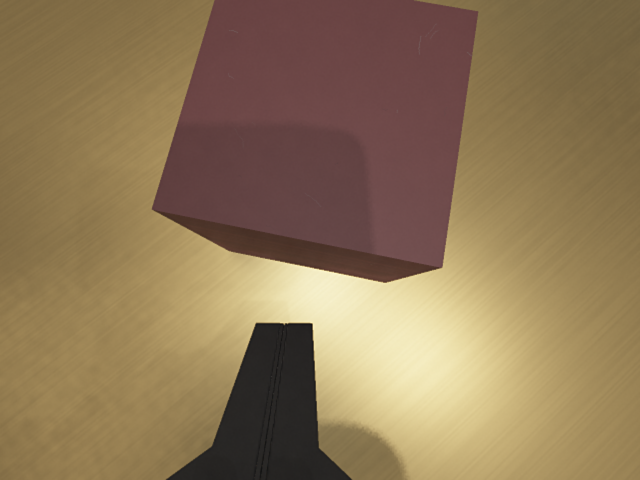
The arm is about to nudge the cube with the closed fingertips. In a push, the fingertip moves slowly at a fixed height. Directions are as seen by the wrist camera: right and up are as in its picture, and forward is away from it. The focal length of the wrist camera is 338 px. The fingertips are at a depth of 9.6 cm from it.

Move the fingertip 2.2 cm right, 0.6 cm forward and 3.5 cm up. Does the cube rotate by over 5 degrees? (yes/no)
yes

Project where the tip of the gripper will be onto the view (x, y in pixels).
[359, 219]

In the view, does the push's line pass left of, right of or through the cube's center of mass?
Right of it
